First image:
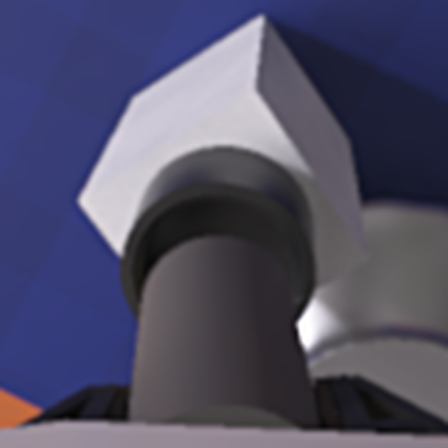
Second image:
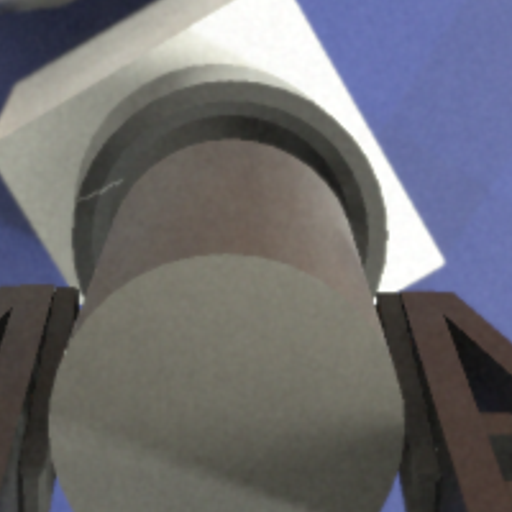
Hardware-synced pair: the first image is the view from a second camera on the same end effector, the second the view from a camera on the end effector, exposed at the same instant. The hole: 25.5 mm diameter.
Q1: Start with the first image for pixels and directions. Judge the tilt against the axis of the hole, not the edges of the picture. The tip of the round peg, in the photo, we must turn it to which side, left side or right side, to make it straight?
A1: right
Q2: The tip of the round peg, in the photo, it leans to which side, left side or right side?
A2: left
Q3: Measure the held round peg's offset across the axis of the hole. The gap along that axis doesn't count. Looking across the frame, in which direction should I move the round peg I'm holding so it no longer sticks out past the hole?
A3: To the left.
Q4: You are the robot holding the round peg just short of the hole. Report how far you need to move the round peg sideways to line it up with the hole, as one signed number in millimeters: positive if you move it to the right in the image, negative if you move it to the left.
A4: -1 mm
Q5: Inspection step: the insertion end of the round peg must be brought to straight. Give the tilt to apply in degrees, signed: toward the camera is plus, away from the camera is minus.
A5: 2.1°
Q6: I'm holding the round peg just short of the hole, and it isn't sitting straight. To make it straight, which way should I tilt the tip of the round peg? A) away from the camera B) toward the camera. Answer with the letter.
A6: B
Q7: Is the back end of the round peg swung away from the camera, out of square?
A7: No
